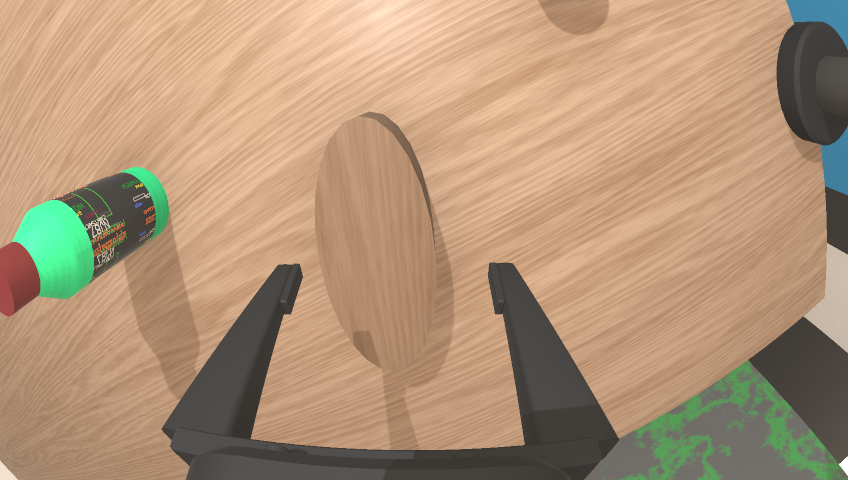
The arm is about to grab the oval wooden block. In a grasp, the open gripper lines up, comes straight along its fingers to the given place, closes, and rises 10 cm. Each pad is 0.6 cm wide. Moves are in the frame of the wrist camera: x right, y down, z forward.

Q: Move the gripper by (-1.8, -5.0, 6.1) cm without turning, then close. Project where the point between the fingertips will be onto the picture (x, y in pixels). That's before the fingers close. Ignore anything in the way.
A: (365, 156)

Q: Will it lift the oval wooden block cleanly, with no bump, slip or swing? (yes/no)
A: yes

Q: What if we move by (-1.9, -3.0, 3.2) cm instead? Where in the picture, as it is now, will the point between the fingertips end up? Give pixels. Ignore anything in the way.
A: (353, 190)

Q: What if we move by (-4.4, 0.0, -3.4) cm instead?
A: (219, 276)
